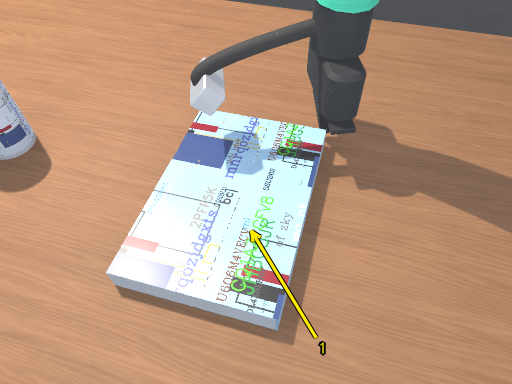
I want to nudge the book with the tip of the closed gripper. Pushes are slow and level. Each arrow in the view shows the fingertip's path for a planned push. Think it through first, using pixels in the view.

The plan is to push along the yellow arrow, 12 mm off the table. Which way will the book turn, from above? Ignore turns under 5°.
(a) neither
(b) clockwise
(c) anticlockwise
Center of mass: (232, 198)
Path: (315, 336) to (251, 231)
Looking along the push, its line passes 1 mm left of the center of mass.
The fingertip meets that side 47° from head-on, so it slides along it, and the force ends up left of the center of mass.
That turns it clockwise.
Answer: b
